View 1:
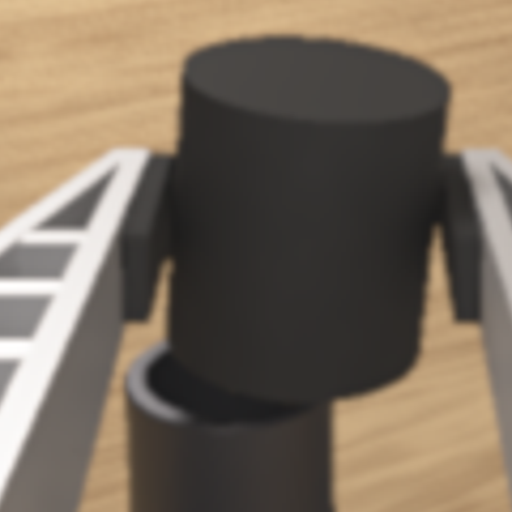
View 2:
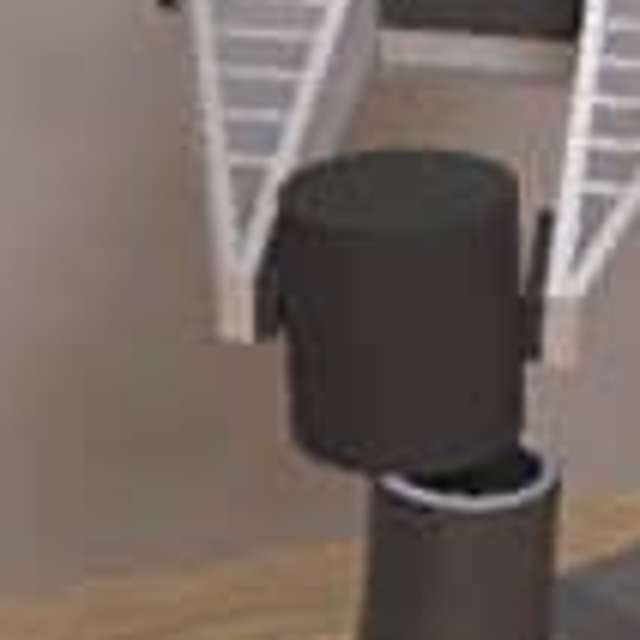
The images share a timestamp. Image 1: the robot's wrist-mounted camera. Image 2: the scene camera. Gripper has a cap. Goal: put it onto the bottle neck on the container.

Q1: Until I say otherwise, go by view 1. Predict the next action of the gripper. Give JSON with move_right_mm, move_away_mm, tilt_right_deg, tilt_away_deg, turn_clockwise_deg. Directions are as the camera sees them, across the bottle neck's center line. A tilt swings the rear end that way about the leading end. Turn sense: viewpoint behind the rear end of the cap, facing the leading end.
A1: {"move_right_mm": -6.1, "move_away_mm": 0.4, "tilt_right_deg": -5, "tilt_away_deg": 0, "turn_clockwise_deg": 0}
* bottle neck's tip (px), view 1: [229, 373]
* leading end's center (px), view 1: [292, 339]
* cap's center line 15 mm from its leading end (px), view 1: [306, 192]
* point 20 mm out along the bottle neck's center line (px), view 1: [225, 177]
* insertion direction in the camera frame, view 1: [0.00, 0.95, 0.30]
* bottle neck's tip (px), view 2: [465, 464]
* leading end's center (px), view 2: [409, 427]
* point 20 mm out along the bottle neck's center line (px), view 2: [476, 286]
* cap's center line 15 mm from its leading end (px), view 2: [402, 293]
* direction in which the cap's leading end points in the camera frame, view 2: [0.02, 0.92, 0.39]
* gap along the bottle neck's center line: 4 mm
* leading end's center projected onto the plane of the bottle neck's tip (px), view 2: [407, 459]
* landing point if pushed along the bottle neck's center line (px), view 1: [293, 373]
